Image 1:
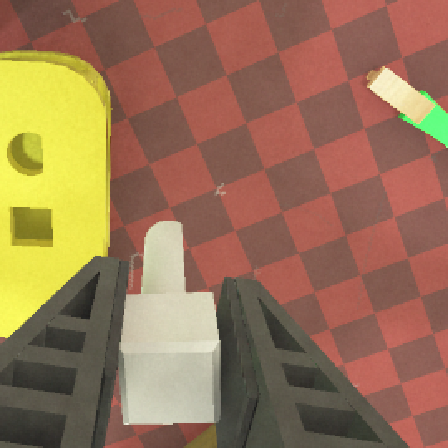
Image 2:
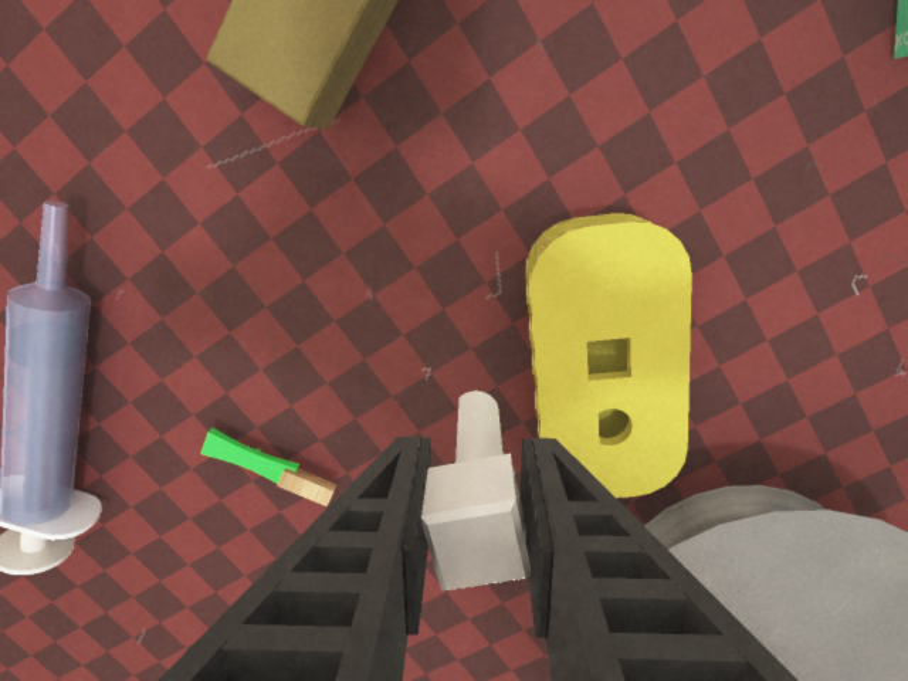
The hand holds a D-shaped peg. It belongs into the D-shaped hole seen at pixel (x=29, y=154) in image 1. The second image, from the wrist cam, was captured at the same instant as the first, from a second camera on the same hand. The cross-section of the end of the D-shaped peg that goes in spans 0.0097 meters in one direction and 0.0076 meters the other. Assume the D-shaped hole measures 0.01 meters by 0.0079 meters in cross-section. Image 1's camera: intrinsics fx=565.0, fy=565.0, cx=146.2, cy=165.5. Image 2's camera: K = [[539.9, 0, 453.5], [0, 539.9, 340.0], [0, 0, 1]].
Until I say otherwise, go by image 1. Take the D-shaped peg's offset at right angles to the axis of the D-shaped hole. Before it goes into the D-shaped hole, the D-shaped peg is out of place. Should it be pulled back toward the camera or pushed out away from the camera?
Pulled back
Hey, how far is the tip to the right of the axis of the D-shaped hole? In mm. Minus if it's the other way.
+33
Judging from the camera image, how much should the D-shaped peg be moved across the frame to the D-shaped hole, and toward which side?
33 mm toward the left
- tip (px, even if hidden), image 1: [168, 240]
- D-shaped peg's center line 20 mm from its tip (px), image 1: [169, 293]
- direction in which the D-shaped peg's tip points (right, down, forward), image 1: [0.03, -0.34, 0.94]
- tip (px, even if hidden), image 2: [475, 410]
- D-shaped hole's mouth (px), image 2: [611, 427]
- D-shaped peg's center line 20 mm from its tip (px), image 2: [476, 460]
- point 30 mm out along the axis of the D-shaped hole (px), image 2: [646, 506]
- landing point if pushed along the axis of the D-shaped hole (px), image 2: [476, 387]
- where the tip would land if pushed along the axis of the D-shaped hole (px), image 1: [167, 217]
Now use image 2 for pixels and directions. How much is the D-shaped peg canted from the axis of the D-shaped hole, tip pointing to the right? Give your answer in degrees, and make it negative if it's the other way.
-1
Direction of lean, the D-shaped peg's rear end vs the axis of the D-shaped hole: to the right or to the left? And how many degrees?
right, 1°
